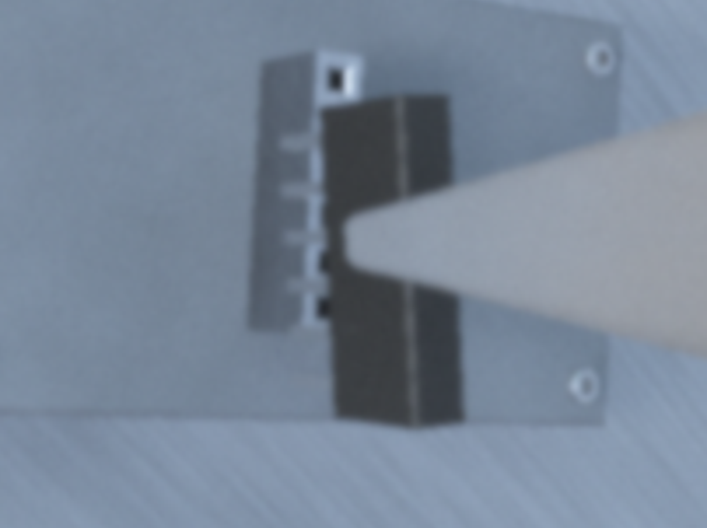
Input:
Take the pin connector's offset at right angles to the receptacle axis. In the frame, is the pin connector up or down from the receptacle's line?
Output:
It's down from the line in the frame.

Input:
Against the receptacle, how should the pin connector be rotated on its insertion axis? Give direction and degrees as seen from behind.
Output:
Clockwise 7°

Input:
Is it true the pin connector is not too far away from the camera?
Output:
Yes

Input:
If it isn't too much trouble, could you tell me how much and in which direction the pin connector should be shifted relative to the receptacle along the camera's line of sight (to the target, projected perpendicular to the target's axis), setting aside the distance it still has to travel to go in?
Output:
6.5 mm away from the camera
